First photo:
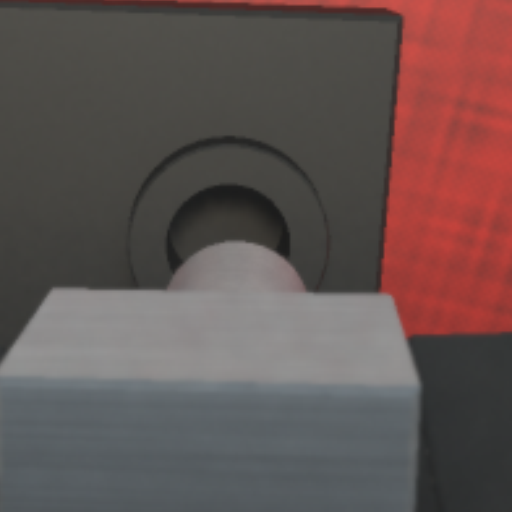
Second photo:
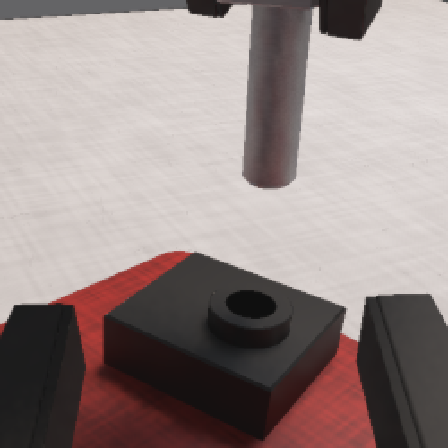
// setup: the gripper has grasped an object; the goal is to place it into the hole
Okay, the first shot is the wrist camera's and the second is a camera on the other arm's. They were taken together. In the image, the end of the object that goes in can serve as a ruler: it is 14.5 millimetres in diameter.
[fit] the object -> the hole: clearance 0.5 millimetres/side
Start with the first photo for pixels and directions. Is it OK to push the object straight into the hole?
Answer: Not yet. Swing the object's back end 3° right, pivoting on its tip. Move the object 1.4 mm down in the image. Then guide it straight in.
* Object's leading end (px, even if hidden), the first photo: (236, 309)
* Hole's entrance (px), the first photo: (227, 245)
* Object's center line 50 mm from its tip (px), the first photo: (215, 467)
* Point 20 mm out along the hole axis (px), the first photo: (231, 280)
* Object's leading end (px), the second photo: (268, 181)
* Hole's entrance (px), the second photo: (250, 304)
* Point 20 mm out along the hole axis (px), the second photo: (258, 246)
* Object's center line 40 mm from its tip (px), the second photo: (280, 27)
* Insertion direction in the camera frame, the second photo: [-0.04, 0.83, 0.56]
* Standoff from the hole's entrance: 39.4 mm
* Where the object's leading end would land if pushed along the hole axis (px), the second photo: (252, 301)
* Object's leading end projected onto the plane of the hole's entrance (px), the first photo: (227, 234)
